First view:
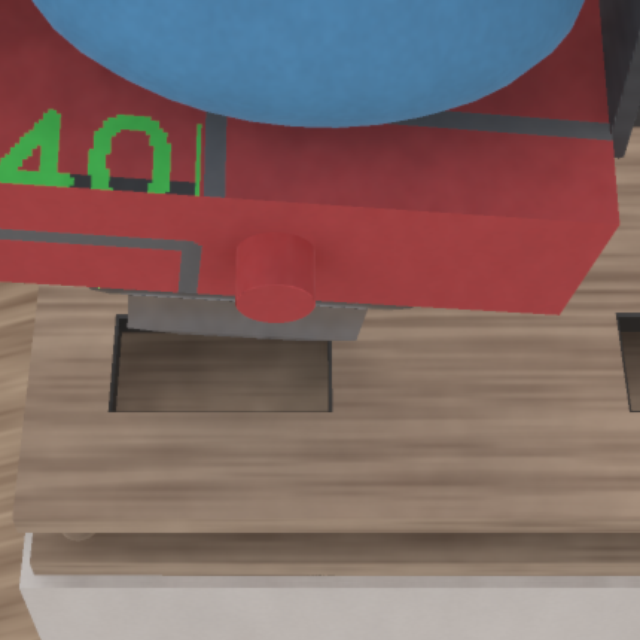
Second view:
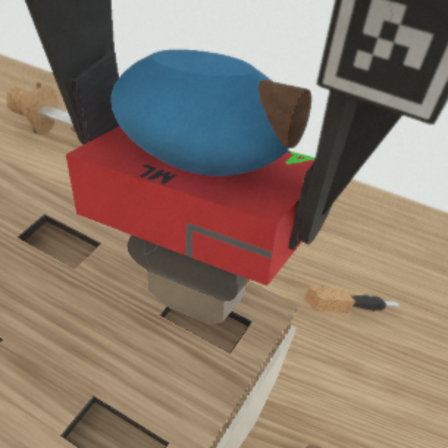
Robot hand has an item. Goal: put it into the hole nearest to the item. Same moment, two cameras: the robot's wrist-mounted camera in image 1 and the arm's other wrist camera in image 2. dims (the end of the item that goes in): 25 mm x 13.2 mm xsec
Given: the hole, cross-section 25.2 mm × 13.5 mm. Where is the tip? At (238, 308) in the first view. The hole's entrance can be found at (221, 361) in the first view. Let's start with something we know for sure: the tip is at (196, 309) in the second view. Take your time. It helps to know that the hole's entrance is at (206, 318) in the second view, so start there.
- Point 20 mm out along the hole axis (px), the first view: (212, 250)
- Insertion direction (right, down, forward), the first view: [0.01, 0.47, 0.88]
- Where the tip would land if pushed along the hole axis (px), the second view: (195, 321)
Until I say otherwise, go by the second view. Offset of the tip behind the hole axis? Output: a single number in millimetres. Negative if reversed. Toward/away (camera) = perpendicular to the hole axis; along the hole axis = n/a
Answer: -2
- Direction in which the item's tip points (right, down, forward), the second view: [-0.02, 0.70, 0.72]
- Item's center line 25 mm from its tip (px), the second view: (197, 239)
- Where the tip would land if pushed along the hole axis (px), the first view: (240, 341)
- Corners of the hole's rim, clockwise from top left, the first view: (118, 316), (327, 315), (329, 409), (111, 409)
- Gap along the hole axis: 6 mm
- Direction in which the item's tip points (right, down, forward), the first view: [-0.11, 0.31, 0.94]
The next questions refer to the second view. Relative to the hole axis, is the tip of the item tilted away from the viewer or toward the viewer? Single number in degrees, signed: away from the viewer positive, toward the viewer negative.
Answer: -12
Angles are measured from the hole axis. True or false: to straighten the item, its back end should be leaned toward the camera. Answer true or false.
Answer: true
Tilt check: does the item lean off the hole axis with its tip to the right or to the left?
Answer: Right
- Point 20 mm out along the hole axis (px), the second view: (209, 278)
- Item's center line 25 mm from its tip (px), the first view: (260, 187)
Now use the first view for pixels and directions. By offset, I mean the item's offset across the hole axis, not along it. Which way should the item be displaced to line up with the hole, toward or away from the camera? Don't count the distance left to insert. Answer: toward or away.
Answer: toward
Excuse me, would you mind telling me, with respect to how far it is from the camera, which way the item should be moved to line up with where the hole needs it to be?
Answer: Nearer the camera
